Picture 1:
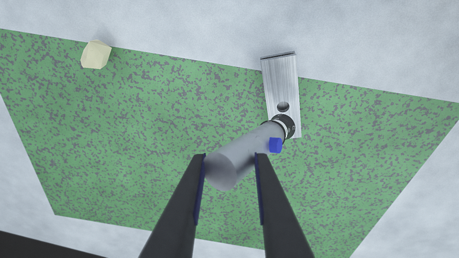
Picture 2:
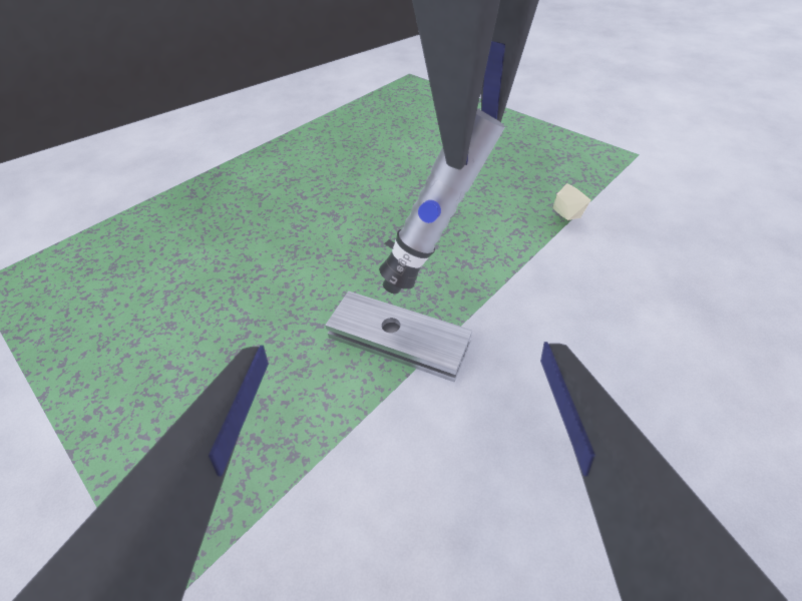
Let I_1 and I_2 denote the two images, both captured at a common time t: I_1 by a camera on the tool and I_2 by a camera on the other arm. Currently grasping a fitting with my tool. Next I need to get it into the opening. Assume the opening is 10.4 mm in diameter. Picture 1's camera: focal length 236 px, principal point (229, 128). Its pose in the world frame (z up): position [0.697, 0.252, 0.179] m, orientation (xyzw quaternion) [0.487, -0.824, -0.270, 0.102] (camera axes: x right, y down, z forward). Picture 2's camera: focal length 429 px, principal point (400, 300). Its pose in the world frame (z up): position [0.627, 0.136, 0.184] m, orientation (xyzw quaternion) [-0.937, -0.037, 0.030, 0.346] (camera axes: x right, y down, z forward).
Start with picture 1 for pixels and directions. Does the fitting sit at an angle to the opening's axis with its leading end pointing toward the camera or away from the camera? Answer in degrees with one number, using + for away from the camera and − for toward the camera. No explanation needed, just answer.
+22
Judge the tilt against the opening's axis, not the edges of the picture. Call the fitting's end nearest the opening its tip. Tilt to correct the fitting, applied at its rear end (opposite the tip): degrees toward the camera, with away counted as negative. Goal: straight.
-22°
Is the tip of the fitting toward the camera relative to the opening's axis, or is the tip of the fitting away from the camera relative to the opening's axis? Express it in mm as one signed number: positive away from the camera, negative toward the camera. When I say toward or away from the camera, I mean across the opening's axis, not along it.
-1
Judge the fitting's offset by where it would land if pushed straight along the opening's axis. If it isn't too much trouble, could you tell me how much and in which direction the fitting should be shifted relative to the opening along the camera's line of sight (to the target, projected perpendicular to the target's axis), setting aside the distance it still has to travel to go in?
1 mm away from the camera
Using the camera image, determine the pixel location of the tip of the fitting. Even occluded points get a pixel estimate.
(285, 124)
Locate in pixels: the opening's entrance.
(283, 107)
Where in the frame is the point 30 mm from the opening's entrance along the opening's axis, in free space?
(287, 126)
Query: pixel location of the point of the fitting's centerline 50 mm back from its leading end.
(256, 145)
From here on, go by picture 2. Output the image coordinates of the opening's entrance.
(390, 325)
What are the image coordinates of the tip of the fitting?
(390, 287)
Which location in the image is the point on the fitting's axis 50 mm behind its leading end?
(439, 199)
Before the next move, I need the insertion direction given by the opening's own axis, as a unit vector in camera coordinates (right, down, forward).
[0.03, 0.65, 0.76]
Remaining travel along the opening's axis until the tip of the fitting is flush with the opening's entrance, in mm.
29 mm
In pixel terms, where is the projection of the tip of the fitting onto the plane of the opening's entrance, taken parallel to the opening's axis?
(393, 324)
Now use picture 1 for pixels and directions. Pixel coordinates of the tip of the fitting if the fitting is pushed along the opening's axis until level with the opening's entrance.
(281, 105)
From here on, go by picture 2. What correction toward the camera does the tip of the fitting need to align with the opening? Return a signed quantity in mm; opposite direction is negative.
0
